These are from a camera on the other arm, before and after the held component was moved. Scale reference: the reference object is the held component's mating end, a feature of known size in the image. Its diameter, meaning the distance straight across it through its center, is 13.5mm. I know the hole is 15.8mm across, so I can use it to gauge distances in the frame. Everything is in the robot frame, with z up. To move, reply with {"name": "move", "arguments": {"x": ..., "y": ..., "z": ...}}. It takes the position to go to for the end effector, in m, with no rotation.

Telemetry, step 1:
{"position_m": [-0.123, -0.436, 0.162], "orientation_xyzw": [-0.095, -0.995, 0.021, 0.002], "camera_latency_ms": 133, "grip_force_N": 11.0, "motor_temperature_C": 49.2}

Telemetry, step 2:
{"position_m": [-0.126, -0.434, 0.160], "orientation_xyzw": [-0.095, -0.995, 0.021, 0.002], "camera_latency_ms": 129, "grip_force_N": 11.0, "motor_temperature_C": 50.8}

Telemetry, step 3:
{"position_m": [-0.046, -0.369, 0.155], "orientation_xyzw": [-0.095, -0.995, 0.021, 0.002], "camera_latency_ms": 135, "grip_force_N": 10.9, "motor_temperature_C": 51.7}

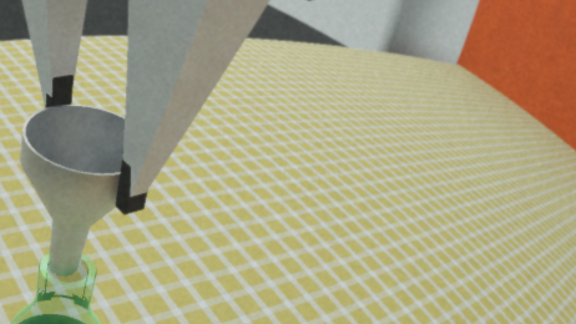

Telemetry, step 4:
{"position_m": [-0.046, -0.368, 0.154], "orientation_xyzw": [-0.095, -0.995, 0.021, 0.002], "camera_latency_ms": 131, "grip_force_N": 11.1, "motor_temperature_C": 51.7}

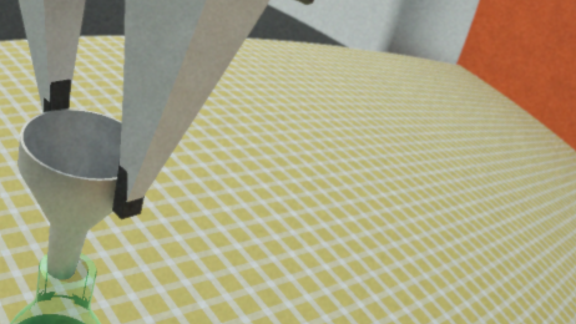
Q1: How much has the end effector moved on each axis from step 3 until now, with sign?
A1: [0.000, 0.001, -0.001]
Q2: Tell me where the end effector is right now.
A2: [-0.046, -0.368, 0.154]
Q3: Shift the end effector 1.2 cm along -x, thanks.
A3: {"name": "move", "arguments": {"x": -0.058, "y": -0.368, "z": 0.154}}
